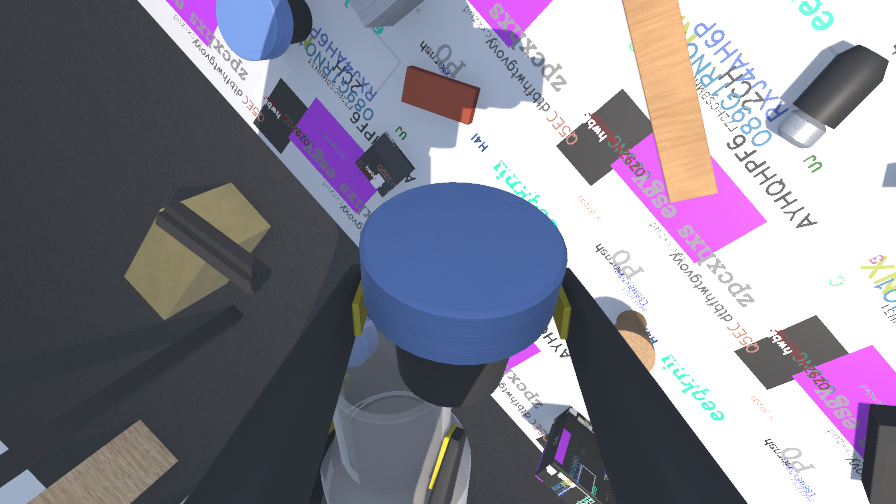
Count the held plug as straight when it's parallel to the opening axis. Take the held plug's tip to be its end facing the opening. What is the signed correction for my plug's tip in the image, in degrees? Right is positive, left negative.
2°

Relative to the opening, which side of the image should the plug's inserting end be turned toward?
Right

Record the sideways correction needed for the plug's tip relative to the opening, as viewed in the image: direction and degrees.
Right, 2°

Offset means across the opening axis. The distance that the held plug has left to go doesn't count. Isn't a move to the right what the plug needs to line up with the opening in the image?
No

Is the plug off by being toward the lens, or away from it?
Toward the lens, 7.4 mm.
